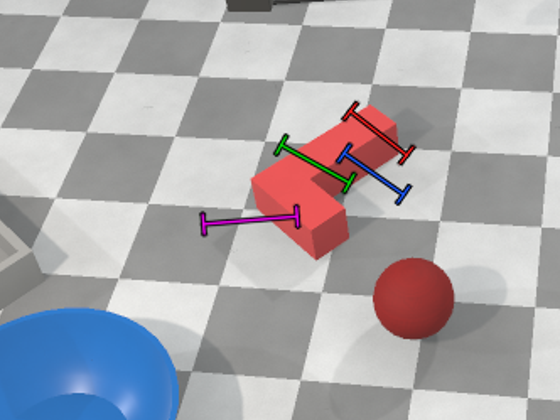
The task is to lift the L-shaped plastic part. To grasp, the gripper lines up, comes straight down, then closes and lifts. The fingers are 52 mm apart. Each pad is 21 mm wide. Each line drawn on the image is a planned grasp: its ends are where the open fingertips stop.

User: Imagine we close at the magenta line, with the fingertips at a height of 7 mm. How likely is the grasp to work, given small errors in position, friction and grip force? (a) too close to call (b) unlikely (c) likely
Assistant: b
